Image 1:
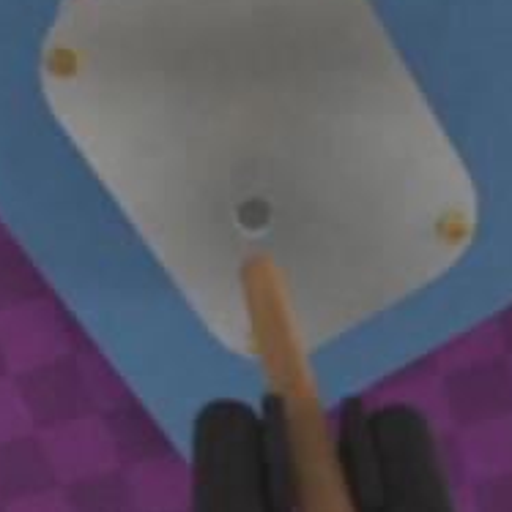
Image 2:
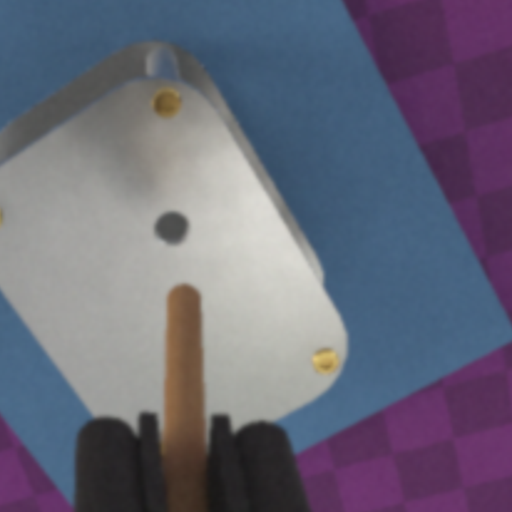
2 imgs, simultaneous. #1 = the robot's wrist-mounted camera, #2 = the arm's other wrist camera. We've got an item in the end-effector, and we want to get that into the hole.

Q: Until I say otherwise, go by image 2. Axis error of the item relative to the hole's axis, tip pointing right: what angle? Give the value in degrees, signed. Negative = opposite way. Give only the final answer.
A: 3
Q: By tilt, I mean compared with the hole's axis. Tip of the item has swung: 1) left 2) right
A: 2
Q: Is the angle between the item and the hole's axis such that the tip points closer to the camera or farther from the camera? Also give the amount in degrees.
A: 1 deg closer
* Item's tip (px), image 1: (258, 272)
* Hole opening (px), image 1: (254, 216)
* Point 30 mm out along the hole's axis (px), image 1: (266, 297)
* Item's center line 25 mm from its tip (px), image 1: (280, 351)
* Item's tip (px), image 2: (184, 299)
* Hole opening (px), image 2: (172, 229)
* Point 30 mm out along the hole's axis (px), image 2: (180, 305)
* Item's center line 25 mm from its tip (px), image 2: (184, 385)
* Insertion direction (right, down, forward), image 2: [0.03, -0.50, 0.86]
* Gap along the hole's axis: 25.0 mm
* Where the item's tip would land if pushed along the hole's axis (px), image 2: (176, 236)
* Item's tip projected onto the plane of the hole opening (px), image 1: (248, 208)
